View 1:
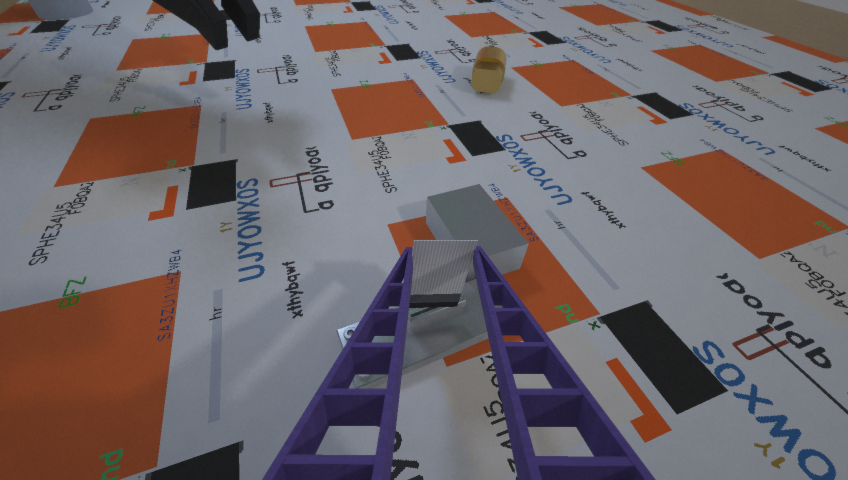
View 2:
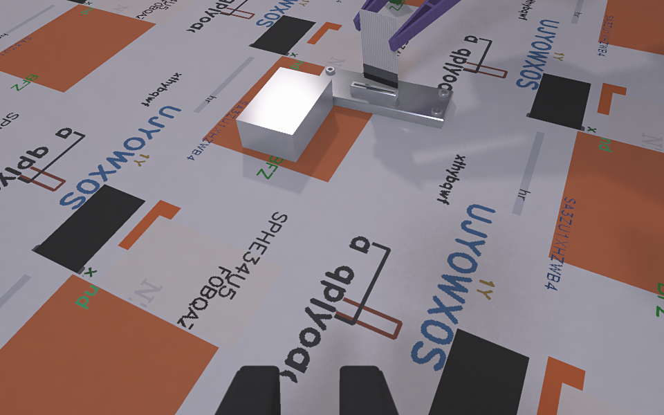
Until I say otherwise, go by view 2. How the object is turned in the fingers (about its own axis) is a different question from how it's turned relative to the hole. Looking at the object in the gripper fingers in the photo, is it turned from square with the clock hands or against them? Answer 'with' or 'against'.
against

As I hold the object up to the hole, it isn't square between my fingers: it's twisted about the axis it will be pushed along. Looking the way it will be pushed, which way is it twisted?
Counterclockwise

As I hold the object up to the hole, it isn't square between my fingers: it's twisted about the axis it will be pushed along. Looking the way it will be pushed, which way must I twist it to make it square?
Clockwise

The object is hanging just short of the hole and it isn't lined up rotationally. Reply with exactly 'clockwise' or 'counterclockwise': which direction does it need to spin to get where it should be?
counterclockwise

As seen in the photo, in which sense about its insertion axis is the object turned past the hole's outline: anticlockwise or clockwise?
clockwise

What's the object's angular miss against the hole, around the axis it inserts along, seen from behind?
18 degrees clockwise

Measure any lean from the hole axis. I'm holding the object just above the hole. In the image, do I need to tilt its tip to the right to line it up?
No

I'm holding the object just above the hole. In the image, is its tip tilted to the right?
Yes

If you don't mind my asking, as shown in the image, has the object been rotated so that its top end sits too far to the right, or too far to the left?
Its top end sits 5° too far to the left.

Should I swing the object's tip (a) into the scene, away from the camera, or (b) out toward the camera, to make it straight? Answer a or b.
a

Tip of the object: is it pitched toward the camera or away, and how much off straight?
Toward, 2°

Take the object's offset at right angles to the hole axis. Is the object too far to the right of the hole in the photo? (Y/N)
Y

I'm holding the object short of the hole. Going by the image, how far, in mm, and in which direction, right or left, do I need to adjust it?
3.9 mm, left
